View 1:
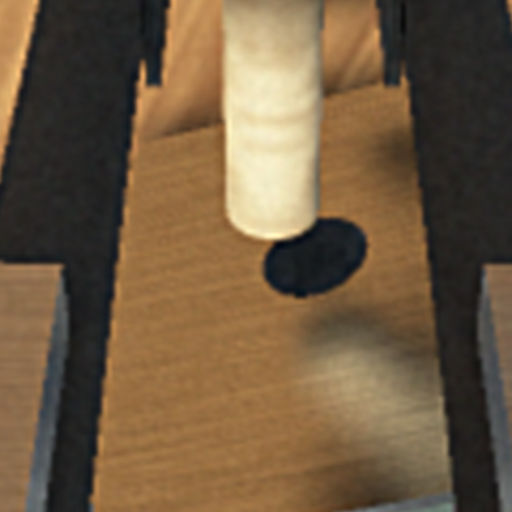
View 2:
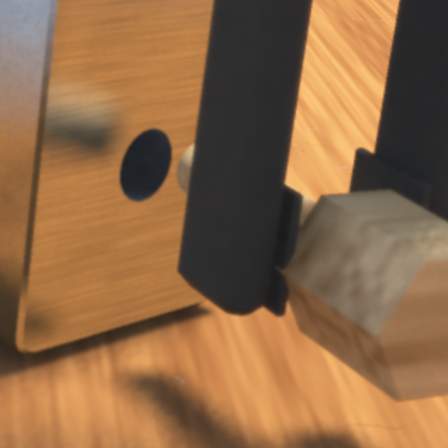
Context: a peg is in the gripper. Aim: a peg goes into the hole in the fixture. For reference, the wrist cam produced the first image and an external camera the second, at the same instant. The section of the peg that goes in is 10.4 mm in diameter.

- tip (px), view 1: [273, 214]
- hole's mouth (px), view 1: [314, 256]
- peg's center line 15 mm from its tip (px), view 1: [273, 112]
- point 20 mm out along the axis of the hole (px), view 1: [262, 135]
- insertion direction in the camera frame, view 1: [0.31, 0.81, 0.50]
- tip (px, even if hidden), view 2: [199, 166]
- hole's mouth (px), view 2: [146, 165]
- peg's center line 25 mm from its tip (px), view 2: [280, 218]
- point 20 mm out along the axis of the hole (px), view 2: [234, 199]
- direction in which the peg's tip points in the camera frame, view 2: [-0.46, -0.31, 0.83]
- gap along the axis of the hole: 1.0 cm
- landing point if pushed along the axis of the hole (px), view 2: [155, 149]
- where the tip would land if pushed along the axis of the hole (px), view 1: [300, 275]

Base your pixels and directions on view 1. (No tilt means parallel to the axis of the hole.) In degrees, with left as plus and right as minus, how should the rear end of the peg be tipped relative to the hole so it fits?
+18°

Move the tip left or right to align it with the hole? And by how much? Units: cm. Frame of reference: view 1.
0.2 cm right

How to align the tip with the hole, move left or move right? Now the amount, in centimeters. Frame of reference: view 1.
0.2 cm right

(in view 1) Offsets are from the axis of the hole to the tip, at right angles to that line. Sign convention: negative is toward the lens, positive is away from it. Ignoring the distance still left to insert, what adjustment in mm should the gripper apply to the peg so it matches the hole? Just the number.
2

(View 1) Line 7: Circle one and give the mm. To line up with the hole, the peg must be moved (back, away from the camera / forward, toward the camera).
Back, away from the camera, 2 mm
